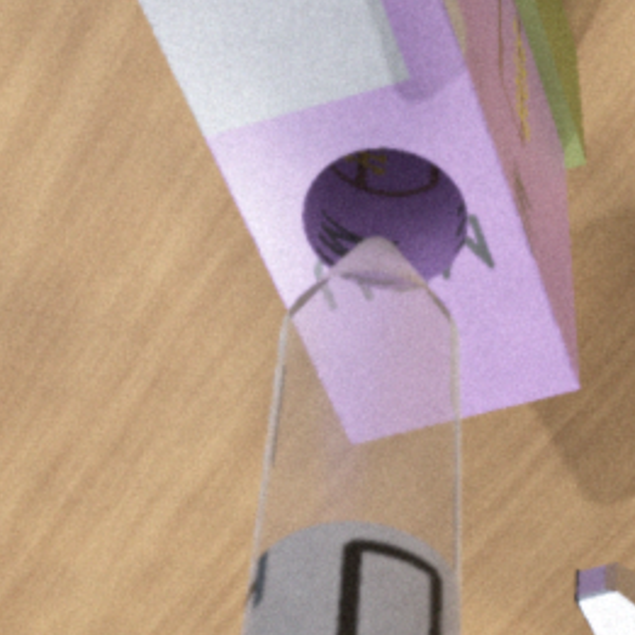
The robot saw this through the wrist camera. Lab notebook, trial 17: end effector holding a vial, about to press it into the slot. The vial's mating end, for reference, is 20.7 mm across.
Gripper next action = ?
Shift the vial 1 mm right and 7 mm away from the camera. Then push it straight in.
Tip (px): (376, 255)
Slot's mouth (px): (385, 221)
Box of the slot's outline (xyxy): [301, 148, 468, 289]
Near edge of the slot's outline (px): (390, 148)
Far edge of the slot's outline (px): (380, 289)
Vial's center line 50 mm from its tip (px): (358, 532)
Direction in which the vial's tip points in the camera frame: [-0.04, -0.69, 0.72]
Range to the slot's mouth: 23.9 cm
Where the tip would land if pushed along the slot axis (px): (382, 175)
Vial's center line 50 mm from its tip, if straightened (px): (356, 533)
